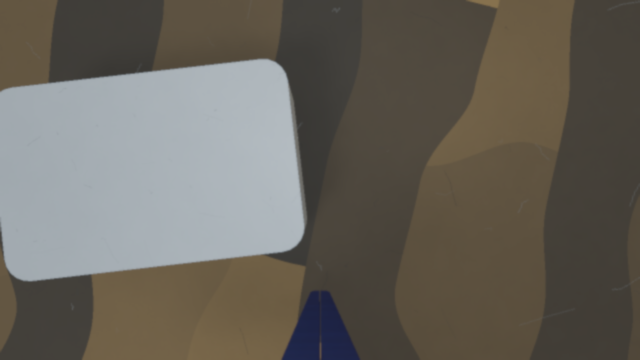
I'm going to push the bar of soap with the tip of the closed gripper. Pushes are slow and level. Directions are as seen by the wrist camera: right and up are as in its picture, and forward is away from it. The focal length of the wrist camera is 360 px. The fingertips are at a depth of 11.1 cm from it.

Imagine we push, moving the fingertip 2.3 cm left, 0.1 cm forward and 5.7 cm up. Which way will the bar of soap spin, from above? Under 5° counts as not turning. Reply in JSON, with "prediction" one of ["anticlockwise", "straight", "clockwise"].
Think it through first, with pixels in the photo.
The push goes from (320, 294) to (245, 111).
In the photo, it goes mostly up.
The center of mass is at (165, 171). Projected to the push's height, it's at (172, 171).
The push's line passes right of the center of mass.
Pushing up, right of the center of mass, turns it counterclockwise.
Answer: {"prediction": "anticlockwise"}
